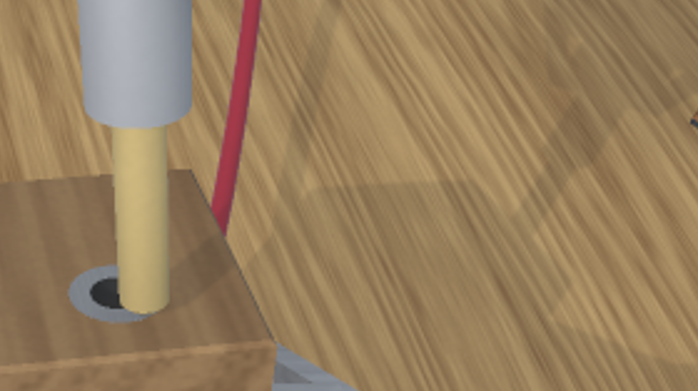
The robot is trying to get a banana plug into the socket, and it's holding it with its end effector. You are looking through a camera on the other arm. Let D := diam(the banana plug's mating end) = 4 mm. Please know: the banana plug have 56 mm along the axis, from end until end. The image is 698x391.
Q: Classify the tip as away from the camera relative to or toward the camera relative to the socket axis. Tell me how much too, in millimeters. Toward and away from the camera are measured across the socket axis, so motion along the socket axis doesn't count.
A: toward, 3.0 mm
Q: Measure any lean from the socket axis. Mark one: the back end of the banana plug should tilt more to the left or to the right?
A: right
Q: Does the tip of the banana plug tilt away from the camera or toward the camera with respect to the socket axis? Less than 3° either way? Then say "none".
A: none
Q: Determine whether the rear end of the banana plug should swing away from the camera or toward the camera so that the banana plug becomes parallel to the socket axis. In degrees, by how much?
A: away, 1°
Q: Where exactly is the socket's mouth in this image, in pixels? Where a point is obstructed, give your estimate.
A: (117, 293)
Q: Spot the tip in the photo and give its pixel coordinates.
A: (144, 304)
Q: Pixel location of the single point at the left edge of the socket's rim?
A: (89, 292)
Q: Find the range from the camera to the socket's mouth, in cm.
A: 10.0 cm
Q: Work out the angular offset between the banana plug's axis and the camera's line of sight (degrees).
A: 53°
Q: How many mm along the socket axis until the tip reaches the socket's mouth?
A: 1.1 mm
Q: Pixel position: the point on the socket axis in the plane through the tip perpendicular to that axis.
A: (118, 281)
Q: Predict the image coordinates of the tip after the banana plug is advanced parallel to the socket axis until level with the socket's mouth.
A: (143, 315)
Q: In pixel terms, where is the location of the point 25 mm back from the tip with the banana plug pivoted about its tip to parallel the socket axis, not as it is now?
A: (158, 12)
